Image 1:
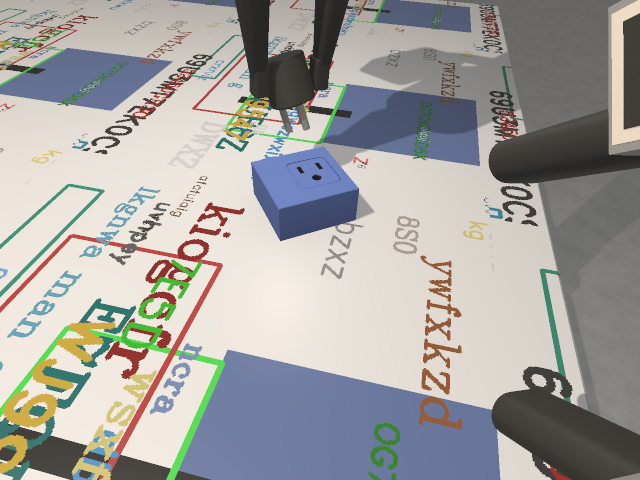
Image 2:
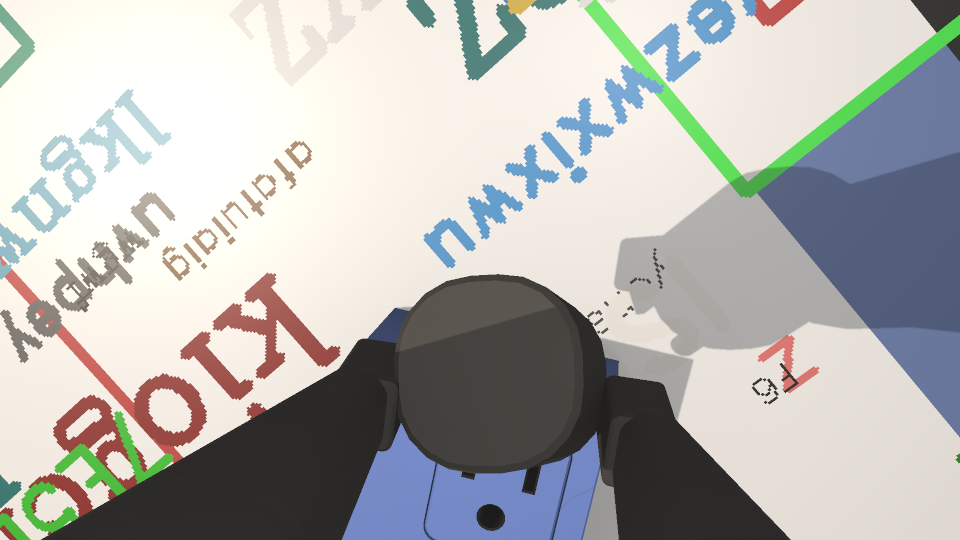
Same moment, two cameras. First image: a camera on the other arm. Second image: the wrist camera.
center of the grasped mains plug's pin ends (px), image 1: [301, 128]
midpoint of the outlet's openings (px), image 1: [312, 172]
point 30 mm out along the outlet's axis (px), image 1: [313, 129]
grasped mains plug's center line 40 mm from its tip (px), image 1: [282, 65]
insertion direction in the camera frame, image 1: [-0.03, 0.72, 0.69]
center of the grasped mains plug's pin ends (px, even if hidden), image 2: [544, 383]
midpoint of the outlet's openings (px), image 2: [496, 491]
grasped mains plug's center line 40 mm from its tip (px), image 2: [493, 374]
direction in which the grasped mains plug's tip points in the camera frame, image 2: [0.25, 0.14, 0.96]
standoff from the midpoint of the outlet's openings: 13.5 mm
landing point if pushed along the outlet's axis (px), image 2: [550, 360]
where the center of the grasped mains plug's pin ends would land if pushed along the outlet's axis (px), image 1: [301, 146]
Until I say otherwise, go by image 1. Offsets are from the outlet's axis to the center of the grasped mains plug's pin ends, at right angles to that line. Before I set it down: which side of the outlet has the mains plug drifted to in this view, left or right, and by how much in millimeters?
Left, 7.6 millimeters
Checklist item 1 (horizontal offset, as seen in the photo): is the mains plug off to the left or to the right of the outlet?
Left
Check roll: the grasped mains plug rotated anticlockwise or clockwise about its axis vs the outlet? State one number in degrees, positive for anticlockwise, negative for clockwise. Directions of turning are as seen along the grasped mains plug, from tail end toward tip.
17
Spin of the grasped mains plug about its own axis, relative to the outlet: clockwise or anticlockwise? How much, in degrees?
anticlockwise, 17 deg
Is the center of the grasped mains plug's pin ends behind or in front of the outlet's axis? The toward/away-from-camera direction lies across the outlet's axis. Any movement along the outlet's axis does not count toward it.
behind
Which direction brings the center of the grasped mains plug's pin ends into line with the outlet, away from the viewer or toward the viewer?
toward
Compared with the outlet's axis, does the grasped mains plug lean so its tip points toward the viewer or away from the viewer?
toward
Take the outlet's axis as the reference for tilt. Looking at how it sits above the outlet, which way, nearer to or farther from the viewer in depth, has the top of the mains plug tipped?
Away from the viewer
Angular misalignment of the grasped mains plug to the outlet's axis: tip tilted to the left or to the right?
right
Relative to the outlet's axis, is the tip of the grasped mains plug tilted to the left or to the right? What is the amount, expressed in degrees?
right, 17 deg
